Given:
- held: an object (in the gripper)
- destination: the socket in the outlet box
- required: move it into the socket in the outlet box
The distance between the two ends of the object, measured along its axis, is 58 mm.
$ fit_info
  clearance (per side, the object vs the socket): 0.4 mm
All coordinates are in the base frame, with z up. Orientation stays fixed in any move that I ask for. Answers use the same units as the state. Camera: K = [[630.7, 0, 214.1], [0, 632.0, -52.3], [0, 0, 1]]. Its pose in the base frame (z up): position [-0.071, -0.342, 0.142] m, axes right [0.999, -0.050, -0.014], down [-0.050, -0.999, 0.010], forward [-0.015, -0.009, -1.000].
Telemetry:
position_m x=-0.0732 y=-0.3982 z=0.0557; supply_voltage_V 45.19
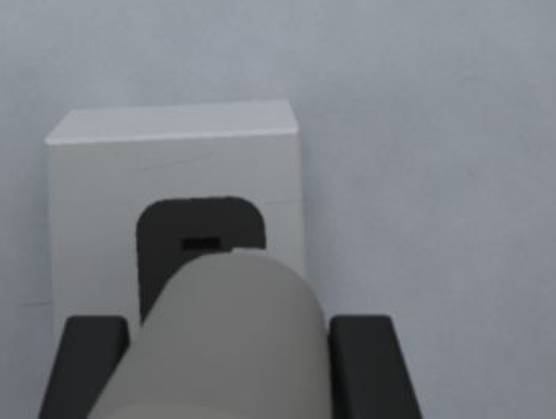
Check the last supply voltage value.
45.19 V

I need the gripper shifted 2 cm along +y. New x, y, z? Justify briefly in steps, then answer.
Now at x=-0.0732 y=-0.3982 z=0.0557
Move by x=0.0000 y=0.0200 z=0.0000
x: -0.0732 + 0.0000 = -0.0732
y: -0.3982 + 0.0200 = -0.3782
z: 0.0557 + 0.0000 = 0.0557
So: x=-0.0732 y=-0.3782 z=0.0557

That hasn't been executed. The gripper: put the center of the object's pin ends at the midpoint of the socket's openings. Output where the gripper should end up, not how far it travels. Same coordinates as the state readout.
x=-0.0823 y=-0.4020 z=0.0437
